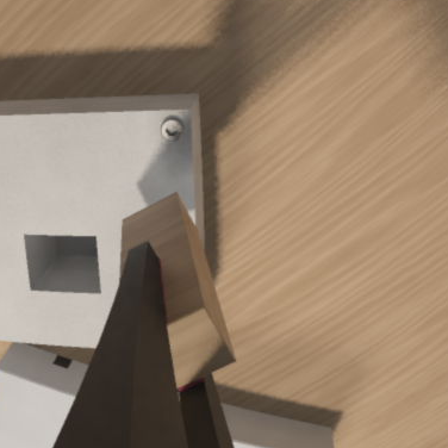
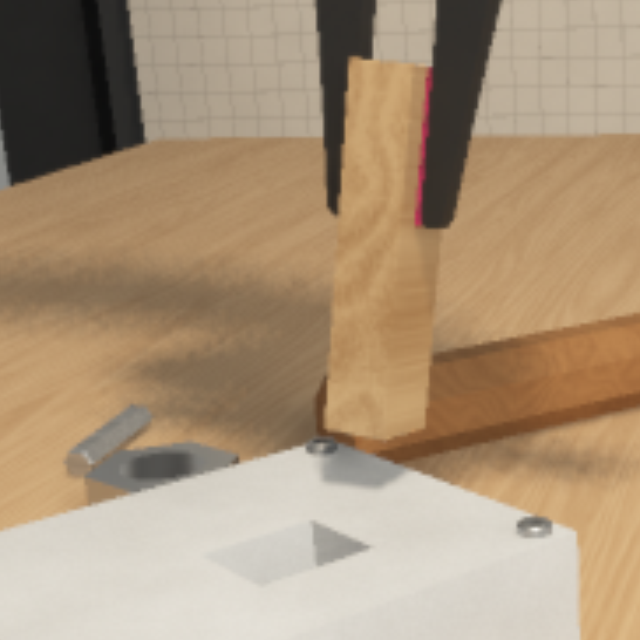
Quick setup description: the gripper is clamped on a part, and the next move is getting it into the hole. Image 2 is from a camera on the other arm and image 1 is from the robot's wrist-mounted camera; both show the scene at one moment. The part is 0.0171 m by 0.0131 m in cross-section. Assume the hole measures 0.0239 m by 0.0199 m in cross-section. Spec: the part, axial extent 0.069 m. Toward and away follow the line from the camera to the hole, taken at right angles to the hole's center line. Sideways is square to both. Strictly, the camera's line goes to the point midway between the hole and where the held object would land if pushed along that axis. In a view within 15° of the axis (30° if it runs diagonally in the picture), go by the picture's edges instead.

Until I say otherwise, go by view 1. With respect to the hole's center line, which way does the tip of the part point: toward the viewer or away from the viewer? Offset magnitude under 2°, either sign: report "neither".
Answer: Away
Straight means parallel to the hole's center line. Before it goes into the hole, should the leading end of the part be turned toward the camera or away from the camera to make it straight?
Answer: toward
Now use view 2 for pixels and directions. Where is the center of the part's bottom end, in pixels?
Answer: (375, 429)
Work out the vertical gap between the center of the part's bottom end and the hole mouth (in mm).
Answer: 11 mm
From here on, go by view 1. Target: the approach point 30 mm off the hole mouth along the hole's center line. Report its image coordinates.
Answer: (31, 307)
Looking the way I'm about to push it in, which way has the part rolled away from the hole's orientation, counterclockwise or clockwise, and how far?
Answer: Counterclockwise, 25°.
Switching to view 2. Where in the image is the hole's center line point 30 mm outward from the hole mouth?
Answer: (270, 389)
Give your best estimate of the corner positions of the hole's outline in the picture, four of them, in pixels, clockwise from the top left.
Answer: (200, 555), (311, 519), (374, 547), (260, 586)
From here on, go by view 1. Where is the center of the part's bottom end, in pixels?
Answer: (160, 224)
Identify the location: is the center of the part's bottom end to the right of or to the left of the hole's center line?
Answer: Right
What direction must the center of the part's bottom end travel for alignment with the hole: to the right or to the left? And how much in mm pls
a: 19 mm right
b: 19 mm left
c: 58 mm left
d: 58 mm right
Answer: b
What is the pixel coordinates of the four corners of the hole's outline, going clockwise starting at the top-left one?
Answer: (23, 234), (96, 236), (101, 293), (30, 290)
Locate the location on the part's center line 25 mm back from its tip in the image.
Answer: (164, 259)
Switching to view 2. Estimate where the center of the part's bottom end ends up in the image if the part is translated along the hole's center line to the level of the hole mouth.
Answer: (379, 481)
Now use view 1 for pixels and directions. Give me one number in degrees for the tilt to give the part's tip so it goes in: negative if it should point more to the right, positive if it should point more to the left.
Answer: -9°
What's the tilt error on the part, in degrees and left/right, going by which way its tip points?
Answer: 9° left
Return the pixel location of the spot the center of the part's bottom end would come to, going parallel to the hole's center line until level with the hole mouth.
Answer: (165, 212)
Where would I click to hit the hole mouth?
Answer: (62, 264)
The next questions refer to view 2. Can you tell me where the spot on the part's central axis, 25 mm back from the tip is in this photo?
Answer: (385, 302)
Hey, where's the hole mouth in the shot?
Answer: (287, 551)
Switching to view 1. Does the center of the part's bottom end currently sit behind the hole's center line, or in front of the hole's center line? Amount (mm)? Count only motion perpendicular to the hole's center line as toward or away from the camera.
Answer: In front, 33 mm
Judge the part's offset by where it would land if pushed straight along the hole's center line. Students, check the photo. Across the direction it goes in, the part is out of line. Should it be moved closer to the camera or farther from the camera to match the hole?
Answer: Farther
